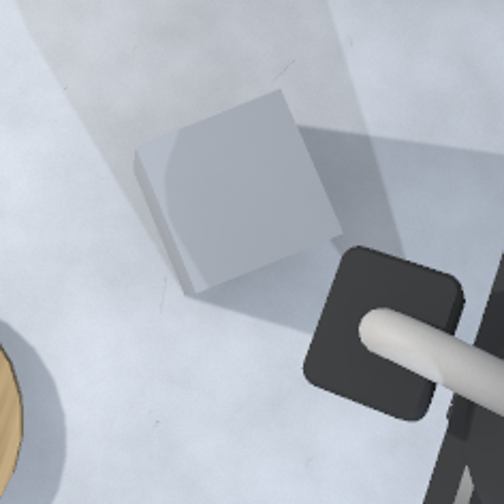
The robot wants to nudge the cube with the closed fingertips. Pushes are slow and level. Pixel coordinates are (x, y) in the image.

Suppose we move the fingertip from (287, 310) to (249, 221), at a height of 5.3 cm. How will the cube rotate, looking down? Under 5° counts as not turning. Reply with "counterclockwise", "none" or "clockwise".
none
